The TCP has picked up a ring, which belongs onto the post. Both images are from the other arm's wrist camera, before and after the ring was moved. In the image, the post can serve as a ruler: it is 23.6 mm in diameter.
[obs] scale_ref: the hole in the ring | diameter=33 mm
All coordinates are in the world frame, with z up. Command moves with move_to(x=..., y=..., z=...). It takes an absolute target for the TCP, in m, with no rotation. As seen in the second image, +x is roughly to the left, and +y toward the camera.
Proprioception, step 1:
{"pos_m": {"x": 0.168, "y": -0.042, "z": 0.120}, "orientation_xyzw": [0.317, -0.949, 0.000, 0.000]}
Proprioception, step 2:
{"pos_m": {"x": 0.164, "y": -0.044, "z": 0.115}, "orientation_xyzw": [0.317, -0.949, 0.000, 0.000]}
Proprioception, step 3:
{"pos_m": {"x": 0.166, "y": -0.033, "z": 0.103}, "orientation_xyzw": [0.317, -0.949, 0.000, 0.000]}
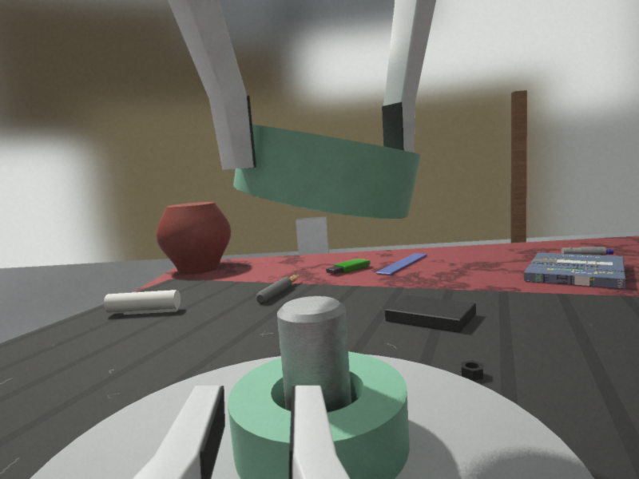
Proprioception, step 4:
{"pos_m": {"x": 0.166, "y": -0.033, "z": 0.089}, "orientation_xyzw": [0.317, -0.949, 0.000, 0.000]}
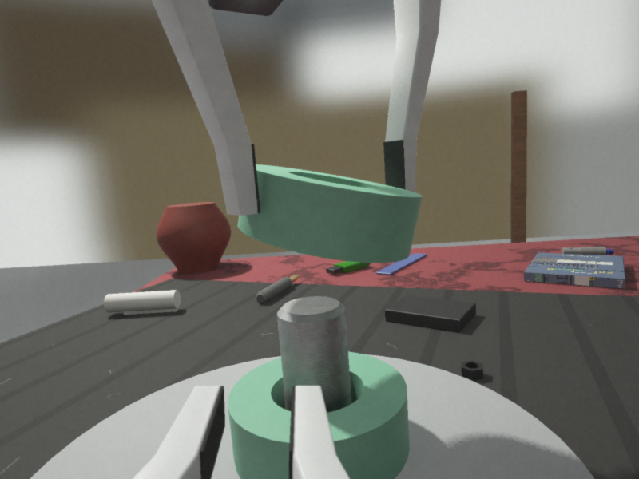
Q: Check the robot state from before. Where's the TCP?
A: {"x": 0.166, "y": -0.033, "z": 0.089}
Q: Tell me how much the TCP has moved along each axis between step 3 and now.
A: {"x": 0.000, "y": 0.000, "z": -0.014}
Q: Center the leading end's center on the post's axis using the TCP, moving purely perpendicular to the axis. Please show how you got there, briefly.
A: Now at {"x": 0.166, "y": -0.033, "z": 0.089}
Move by {"x": 0.006, "y": 0.013, "z": 0.000}
x: 0.166 + 0.006 = 0.172
y: -0.033 + 0.013 = -0.020
z: 0.089 + 0.000 = 0.089
So: move_to(x=0.172, y=-0.020, z=0.089)
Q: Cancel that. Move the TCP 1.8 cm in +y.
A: move_to(x=0.166, y=-0.015, z=0.089)
